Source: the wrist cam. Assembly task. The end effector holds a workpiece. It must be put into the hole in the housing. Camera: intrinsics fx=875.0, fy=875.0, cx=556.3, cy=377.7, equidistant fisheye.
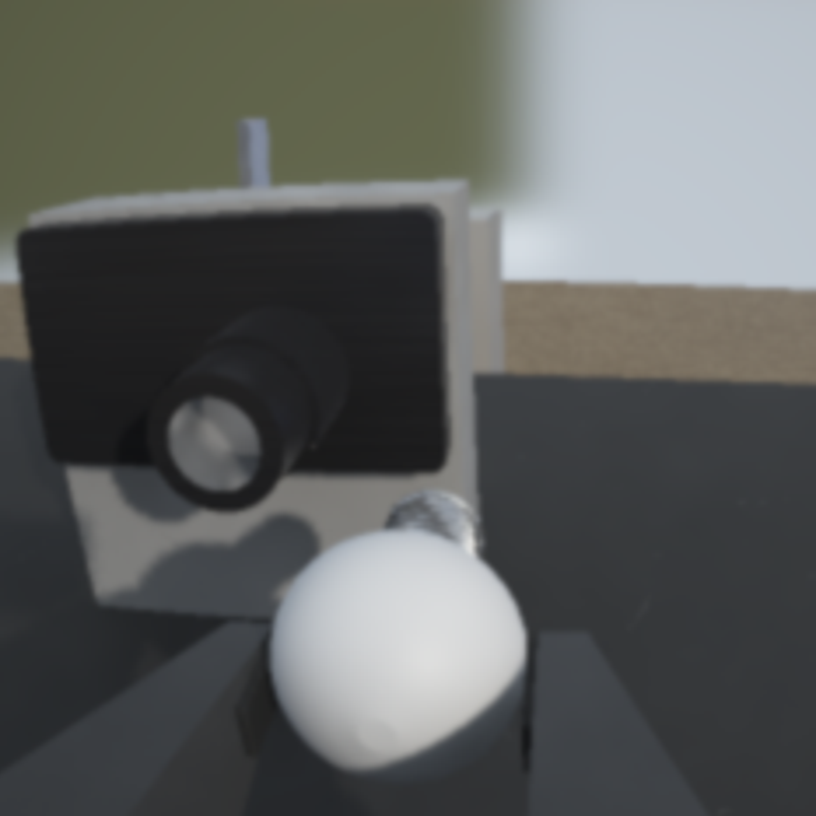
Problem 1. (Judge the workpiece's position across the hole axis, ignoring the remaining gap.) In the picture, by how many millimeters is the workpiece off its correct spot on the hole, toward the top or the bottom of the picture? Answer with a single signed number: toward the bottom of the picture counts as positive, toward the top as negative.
+10.8 mm
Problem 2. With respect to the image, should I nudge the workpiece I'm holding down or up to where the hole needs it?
up
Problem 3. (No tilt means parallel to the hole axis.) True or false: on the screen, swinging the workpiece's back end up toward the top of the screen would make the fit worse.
True
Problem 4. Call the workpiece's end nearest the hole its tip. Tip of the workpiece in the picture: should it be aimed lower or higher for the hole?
higher
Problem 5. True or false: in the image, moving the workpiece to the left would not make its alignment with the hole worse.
True
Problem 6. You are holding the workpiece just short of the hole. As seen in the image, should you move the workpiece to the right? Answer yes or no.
No
